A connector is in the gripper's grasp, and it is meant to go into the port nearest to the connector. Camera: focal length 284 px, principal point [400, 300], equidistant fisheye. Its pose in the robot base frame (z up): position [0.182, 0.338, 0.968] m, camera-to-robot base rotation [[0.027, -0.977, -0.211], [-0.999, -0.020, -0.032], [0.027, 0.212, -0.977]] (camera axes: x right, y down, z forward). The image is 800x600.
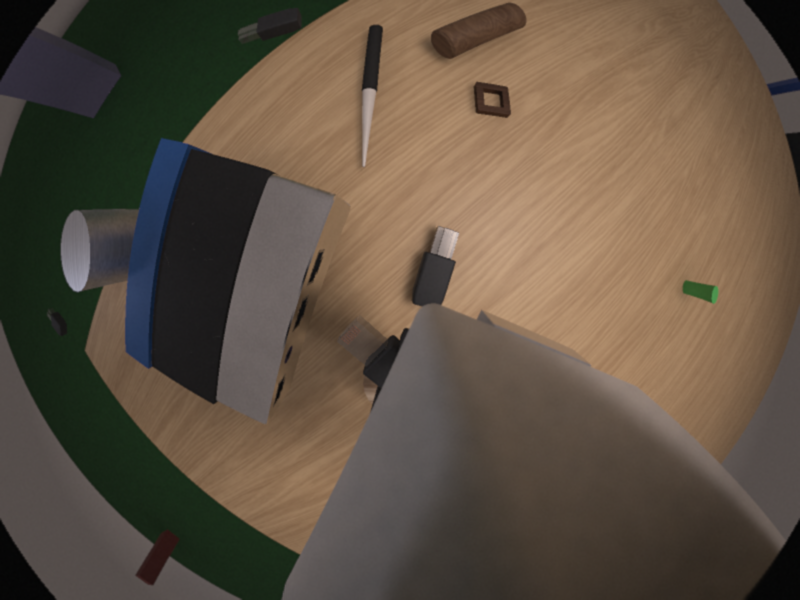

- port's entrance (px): [300, 313]
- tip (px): [348, 327]
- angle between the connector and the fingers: 88°
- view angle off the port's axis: 78°
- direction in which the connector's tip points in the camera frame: [-0.73, -0.67, -0.16]
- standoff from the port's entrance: 19.6 mm
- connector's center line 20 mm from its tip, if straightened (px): [397, 346]
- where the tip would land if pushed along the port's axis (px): [300, 308]
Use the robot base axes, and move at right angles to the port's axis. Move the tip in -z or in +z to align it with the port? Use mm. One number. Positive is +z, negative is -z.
-2.8
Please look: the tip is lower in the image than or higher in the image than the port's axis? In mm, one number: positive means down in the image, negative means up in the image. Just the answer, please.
-1.6
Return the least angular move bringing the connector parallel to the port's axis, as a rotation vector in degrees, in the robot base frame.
[0, 0, 21]
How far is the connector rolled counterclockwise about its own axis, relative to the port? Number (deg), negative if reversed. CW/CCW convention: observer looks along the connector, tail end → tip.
4
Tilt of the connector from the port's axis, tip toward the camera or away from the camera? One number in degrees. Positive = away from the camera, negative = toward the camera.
-7
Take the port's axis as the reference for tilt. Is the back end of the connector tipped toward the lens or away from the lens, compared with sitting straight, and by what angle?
Away from the lens, 7°
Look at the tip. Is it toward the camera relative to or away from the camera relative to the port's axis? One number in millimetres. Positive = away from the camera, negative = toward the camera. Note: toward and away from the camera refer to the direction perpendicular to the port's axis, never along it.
-3.6
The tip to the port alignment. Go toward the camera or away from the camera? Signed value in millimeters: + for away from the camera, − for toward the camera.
3.6
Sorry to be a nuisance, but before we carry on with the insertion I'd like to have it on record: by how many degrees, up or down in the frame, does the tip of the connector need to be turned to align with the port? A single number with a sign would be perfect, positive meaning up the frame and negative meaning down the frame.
-20°
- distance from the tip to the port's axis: 4.0 mm
